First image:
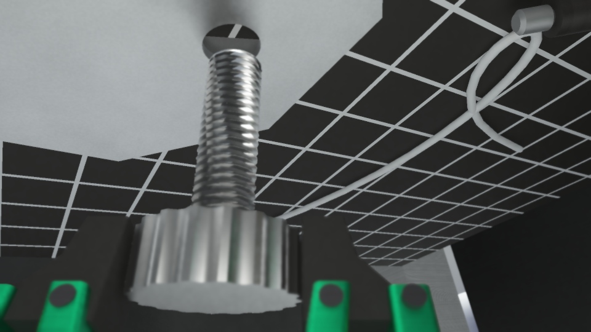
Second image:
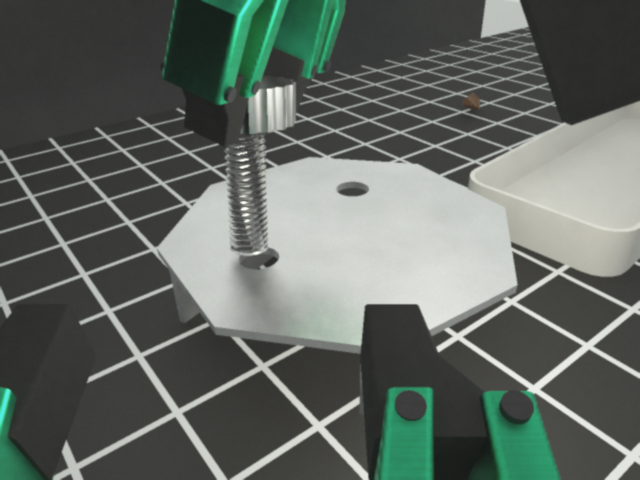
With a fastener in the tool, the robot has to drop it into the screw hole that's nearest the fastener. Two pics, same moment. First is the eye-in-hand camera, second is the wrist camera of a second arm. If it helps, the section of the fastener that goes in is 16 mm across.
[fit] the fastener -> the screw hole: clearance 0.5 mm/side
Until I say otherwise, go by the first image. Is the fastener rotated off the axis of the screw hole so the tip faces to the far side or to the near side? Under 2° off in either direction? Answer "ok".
ok
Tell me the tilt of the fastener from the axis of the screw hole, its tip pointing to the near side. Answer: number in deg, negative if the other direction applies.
1
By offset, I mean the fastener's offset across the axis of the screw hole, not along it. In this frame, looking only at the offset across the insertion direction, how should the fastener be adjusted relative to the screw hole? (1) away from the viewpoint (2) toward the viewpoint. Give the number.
2
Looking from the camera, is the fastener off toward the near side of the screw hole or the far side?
Far side
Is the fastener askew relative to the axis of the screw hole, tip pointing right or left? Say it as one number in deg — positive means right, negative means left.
8
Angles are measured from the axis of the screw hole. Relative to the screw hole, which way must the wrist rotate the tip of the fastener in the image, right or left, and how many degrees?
Left, 8 degrees
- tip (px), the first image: (235, 66)
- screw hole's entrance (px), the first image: (231, 46)
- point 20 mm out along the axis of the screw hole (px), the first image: (237, 101)
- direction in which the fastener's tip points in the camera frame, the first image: [0.00, -0.88, 0.47]
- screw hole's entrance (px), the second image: (258, 257)
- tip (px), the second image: (249, 248)
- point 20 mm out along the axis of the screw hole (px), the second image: (254, 215)
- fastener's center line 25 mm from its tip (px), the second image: (246, 191)
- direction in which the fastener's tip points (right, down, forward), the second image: [-0.02, 0.91, 0.41]
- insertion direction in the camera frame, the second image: [0.02, 0.85, 0.53]
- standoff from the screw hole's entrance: 4 mm
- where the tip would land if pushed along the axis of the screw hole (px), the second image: (250, 256)
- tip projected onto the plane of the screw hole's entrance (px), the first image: (234, 56)
